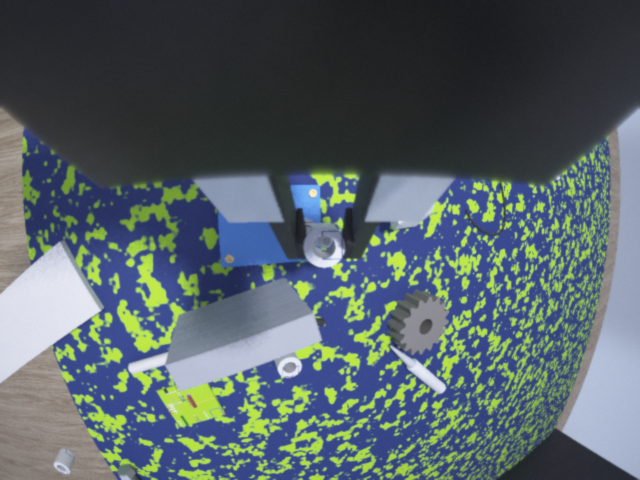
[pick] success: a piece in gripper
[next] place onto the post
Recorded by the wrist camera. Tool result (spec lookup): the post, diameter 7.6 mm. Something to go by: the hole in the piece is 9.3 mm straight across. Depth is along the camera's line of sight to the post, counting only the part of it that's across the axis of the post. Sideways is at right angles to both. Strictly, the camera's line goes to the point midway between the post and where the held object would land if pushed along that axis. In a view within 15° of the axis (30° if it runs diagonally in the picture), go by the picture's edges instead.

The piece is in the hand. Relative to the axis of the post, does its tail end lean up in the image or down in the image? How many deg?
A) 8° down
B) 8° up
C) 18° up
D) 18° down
A
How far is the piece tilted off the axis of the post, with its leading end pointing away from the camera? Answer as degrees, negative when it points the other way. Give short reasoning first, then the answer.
Leading end at [324, 240]
10 mm back along its center line: [324, 243]
If it were straight, that would be at [332, 243]
The difference has a component of 6.7 px toward the camera
At about 2.14 px/mm, that's 6.7 / 2.14 = 3.1 mm
Its tail end leans asin(3.1 / 10) = 18° that way, so its leading end points away from the camera
=> 18
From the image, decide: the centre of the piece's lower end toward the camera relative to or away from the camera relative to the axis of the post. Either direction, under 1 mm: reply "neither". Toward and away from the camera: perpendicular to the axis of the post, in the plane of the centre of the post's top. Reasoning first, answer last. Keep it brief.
Leading end at [324, 240], post at [326, 241]
Gap along the axis ≈ 4.6 mm
Pushed straight on, it lands at [320, 238]
Its miss has a component of 6.5 px toward the camera
Scale that way ≈ 1.94 px/mm
Offset = 6.5 / 1.94 = 3.4 mm
=> toward
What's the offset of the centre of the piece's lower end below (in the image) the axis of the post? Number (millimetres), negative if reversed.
-0.1
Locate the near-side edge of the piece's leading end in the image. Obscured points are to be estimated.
[308, 232]
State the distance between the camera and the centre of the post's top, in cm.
14.4 cm
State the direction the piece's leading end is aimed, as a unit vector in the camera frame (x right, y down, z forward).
[0.03, -0.15, 0.99]
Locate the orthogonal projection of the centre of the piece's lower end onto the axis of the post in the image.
[330, 242]
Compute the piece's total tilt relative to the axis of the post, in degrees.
20
